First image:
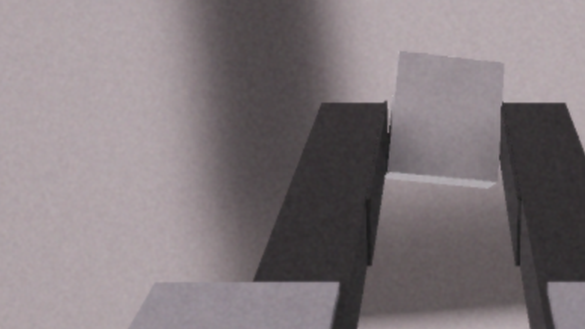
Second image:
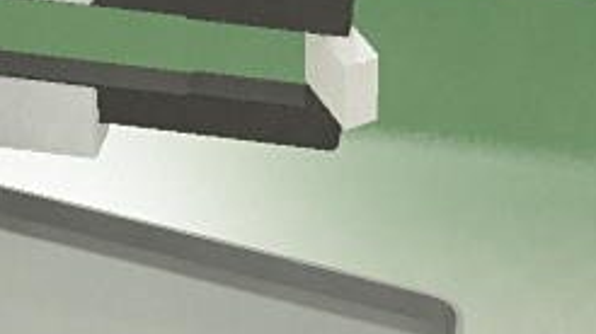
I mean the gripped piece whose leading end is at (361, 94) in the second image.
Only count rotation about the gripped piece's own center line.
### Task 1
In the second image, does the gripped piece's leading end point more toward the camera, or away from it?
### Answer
toward
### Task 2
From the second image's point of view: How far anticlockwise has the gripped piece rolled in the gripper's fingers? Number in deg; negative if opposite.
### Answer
8
